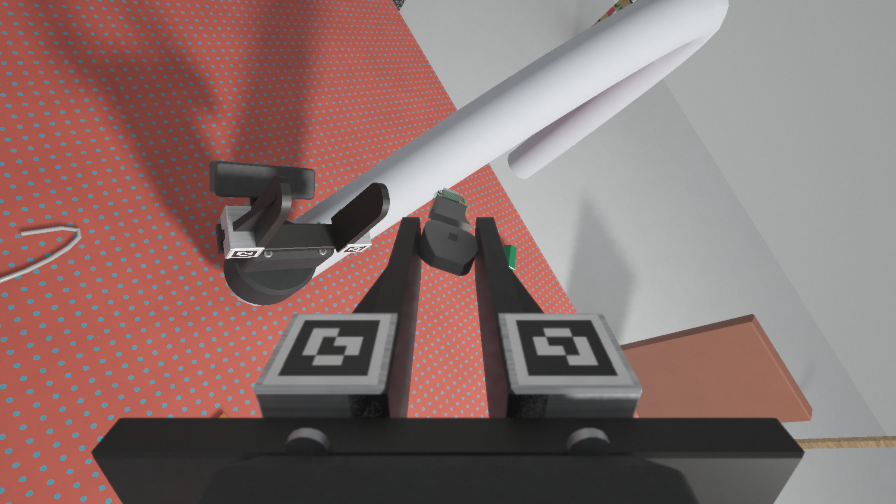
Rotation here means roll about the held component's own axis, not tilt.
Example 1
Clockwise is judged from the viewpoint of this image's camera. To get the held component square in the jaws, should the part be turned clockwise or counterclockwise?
counterclockwise

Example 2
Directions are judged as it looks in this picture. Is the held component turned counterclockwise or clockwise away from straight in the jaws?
clockwise

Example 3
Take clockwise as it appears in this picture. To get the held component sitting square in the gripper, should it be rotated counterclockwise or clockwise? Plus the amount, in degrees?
counterclockwise, 19°

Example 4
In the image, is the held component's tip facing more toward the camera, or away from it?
away

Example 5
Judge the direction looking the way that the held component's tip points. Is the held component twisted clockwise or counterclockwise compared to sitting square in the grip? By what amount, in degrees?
clockwise, 19°
